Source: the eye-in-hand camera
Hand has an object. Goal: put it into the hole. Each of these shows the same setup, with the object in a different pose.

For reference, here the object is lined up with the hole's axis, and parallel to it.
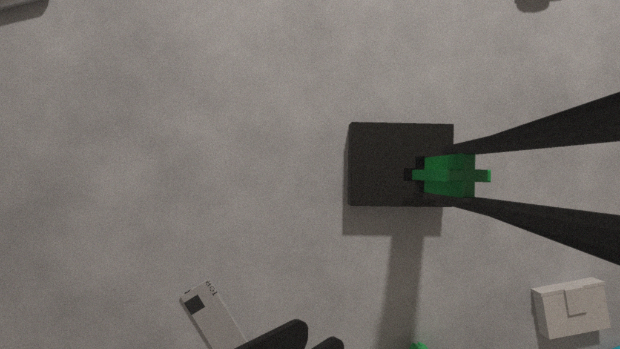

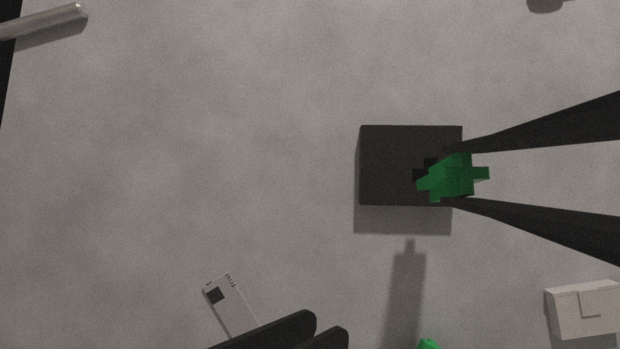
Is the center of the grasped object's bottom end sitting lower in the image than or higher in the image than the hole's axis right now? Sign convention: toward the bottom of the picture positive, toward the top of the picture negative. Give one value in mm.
5.5

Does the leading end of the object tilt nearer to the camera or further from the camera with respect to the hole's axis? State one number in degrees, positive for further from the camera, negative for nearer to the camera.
1

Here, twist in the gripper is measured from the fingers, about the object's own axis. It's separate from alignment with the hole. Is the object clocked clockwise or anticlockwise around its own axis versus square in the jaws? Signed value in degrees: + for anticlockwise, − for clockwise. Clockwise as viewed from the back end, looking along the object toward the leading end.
1

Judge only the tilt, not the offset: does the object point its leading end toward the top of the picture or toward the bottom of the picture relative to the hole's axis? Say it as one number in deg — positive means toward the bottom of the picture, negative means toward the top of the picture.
9

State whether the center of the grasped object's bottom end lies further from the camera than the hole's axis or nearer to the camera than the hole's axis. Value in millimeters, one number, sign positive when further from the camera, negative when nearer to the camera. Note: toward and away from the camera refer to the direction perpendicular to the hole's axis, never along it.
-3.1

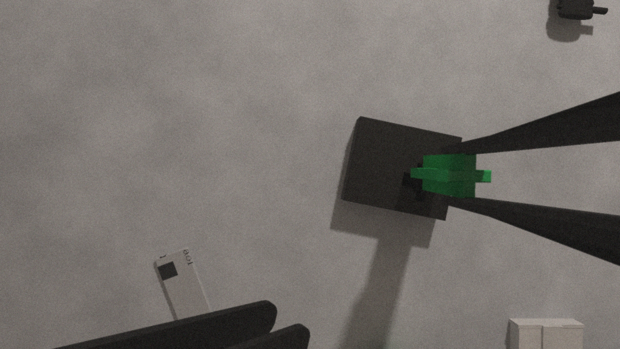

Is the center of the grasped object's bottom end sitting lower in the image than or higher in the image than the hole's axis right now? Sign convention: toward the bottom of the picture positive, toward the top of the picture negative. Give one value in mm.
-5.7

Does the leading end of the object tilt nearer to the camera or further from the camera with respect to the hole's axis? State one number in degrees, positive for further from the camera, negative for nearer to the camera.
-2

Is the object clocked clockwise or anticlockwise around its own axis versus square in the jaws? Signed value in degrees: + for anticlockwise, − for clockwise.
0

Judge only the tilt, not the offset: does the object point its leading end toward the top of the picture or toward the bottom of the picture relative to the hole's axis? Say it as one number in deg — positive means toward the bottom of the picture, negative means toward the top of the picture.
-2

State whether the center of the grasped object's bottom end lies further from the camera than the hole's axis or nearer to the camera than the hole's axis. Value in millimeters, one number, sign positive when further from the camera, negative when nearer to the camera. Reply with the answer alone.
0.9

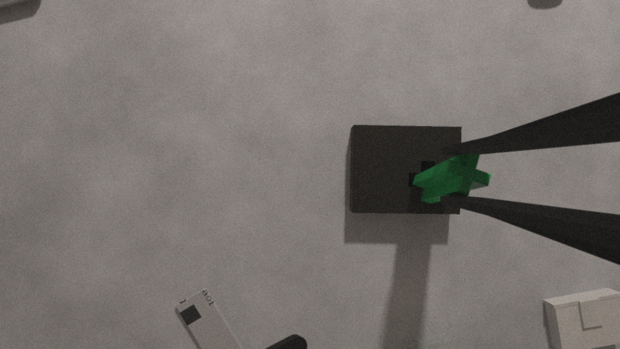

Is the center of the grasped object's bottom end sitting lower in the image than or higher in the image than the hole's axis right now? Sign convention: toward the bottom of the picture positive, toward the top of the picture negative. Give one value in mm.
3.0

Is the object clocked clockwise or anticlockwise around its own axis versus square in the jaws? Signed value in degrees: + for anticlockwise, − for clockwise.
-19

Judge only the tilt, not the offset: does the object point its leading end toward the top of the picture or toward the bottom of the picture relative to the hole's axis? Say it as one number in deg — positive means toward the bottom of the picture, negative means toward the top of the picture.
9

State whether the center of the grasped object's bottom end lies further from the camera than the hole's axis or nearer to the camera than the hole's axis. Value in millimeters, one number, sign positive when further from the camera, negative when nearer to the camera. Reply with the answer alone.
0.8

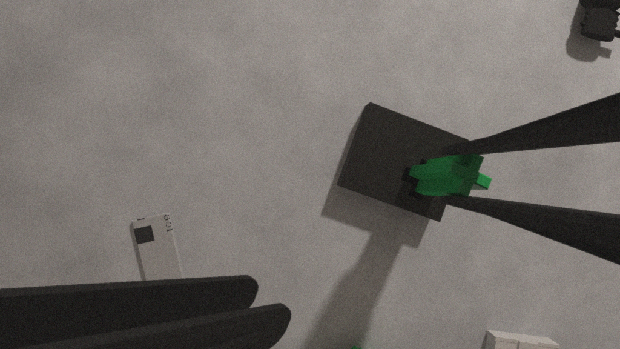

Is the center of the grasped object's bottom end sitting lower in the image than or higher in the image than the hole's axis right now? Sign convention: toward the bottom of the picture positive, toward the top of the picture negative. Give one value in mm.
-1.5

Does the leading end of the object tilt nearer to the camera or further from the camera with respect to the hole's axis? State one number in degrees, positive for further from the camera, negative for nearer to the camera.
-1

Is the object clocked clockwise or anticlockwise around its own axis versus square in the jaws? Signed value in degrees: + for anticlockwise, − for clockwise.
-23

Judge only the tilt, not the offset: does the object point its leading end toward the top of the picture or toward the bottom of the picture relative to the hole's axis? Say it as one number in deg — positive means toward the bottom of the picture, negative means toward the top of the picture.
3

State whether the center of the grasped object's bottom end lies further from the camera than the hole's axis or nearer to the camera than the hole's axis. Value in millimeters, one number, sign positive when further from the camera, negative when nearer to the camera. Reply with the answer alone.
1.8

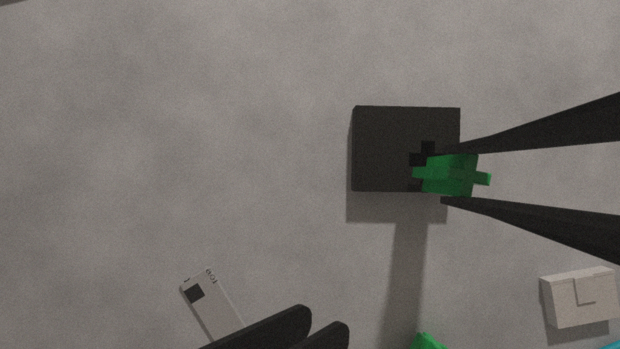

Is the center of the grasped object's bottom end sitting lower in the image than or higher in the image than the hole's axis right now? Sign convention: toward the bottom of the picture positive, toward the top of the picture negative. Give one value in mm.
8.7

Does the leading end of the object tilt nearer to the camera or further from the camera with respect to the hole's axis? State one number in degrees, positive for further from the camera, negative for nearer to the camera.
0

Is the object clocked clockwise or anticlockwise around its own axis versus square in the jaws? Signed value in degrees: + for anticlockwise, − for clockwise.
-9

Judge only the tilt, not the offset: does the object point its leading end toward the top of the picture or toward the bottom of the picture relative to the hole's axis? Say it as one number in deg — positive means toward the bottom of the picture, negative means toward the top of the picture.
0

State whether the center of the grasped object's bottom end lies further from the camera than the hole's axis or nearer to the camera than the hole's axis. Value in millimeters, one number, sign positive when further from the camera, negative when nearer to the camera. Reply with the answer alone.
-1.9

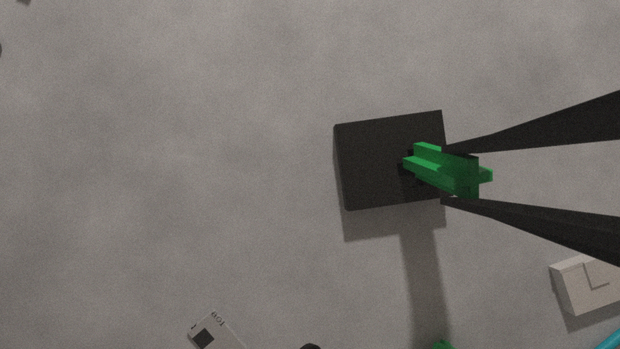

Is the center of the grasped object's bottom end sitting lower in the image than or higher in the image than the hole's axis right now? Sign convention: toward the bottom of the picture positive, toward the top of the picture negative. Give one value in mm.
-4.4

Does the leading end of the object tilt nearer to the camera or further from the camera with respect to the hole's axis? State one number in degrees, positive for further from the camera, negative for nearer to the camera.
-11

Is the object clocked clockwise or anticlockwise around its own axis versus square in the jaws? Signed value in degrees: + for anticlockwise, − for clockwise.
12

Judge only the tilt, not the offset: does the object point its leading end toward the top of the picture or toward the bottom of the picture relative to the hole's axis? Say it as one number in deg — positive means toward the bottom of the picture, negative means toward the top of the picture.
-14

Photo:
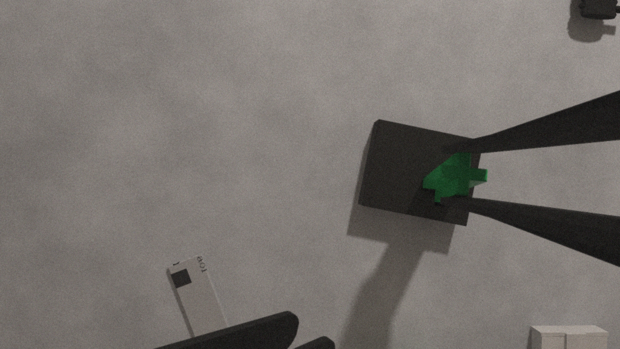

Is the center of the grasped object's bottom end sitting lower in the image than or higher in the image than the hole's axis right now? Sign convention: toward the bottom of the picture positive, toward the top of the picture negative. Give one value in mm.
-1.1

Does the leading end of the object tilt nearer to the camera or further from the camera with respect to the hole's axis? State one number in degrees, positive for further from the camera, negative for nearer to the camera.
12

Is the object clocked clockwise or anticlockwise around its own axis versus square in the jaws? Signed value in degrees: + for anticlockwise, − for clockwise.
-5

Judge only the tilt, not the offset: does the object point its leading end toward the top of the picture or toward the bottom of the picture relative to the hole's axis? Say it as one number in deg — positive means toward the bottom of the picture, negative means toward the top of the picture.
8

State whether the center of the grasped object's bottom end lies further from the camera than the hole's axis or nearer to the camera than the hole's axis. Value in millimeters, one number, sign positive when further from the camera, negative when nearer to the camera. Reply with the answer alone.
-1.4
